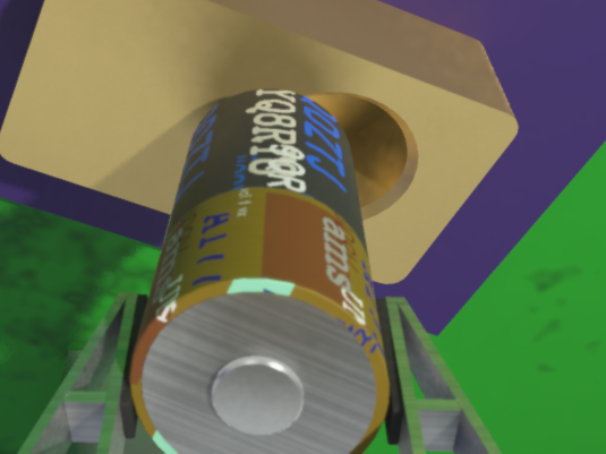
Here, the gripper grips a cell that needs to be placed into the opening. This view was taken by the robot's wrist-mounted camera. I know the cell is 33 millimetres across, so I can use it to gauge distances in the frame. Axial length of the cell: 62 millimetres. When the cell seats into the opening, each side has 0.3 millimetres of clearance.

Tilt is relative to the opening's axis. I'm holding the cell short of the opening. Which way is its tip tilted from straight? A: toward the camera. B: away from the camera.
B
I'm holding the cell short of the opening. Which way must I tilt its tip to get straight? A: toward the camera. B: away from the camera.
A
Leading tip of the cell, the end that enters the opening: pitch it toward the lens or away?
Toward the lens
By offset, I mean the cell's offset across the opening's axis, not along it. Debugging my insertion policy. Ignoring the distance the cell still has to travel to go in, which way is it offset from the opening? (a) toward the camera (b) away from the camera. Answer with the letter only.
a
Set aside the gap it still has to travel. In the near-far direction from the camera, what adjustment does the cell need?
Move it farther from the camera.
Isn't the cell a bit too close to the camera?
Yes
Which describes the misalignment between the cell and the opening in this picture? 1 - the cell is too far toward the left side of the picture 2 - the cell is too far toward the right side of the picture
1
